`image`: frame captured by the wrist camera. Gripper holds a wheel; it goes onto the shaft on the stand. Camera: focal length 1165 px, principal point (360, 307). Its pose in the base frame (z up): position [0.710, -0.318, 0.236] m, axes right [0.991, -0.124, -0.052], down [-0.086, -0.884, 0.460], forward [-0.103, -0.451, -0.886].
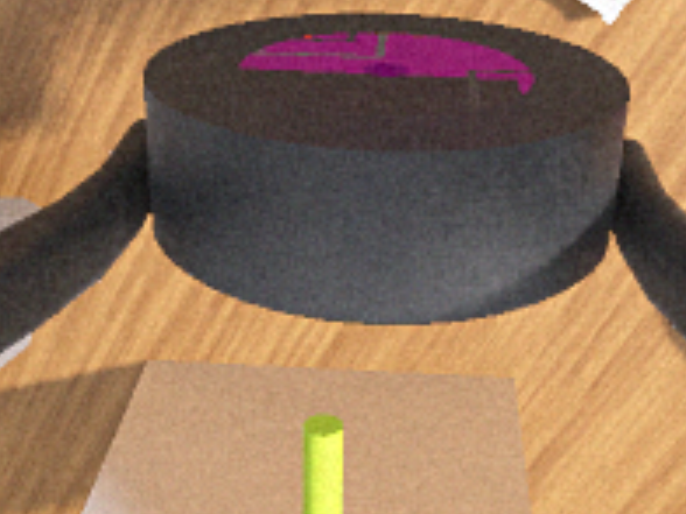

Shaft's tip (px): (323, 425)
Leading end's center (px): (380, 221)
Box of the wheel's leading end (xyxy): [153, 145, 608, 329]
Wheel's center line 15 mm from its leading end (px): (384, 104)
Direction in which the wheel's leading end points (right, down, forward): [-0.03, 0.89, 0.46]

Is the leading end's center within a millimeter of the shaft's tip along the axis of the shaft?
No
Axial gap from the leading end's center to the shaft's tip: 22 mm
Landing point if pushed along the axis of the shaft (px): (374, 374)

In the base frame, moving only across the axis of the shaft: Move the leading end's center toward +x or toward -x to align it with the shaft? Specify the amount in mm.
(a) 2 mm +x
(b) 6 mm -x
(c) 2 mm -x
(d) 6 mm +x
b

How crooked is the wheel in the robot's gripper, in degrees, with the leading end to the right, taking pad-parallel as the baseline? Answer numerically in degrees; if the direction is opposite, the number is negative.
0

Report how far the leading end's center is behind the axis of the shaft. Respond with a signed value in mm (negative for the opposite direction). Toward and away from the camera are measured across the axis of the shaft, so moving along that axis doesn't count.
12

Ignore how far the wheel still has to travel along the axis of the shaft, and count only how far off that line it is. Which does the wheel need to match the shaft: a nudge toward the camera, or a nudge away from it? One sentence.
It needs a nudge toward the camera.

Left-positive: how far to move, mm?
6 mm

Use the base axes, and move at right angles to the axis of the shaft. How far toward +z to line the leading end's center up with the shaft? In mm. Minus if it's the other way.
13

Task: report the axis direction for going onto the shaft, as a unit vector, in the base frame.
[-0.15, -0.99, 0.00]

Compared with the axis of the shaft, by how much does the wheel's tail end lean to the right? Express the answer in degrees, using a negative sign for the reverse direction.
0

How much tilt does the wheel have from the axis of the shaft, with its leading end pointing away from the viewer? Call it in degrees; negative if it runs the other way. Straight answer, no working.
0

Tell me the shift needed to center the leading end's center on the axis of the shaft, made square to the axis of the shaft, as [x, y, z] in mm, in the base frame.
[-5.7, 0.9, 12.7]
